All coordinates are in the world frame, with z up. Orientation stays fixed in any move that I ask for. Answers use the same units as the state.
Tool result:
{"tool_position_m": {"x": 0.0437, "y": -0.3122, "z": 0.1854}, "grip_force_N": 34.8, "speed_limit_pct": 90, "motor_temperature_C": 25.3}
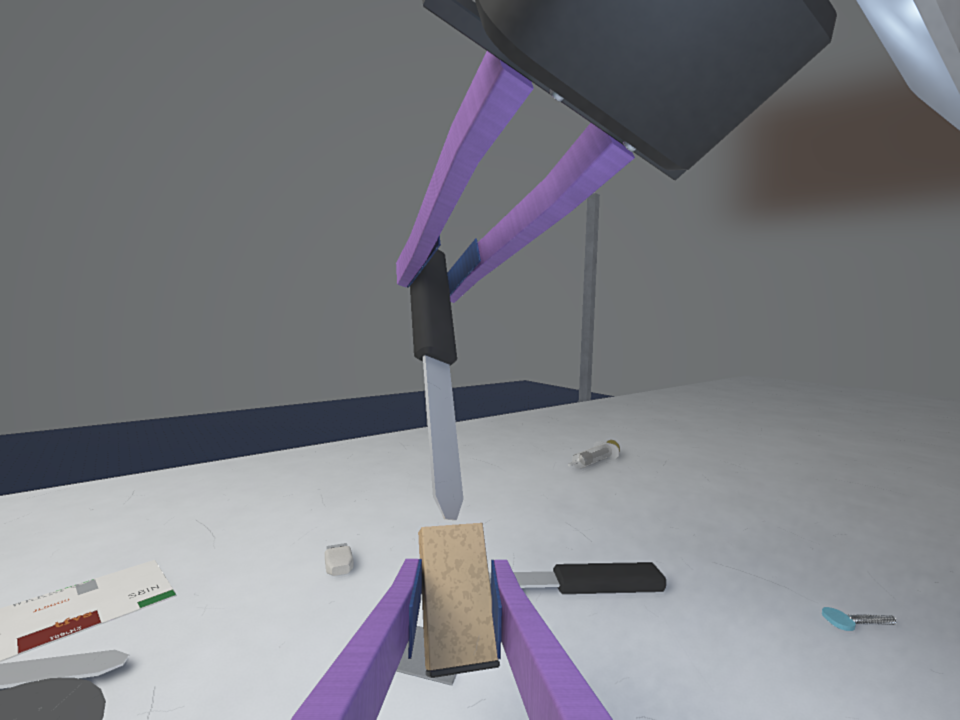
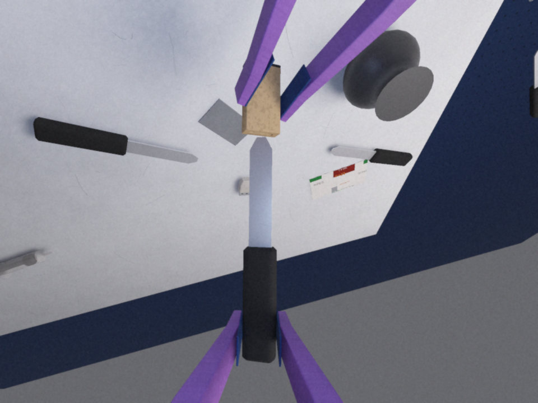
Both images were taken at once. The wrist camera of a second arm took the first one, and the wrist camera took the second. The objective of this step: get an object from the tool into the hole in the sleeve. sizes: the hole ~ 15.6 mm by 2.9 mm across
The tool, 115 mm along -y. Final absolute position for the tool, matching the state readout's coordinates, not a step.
{"x": 0.0437, "y": -0.4272, "z": 0.1854}
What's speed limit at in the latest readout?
90%
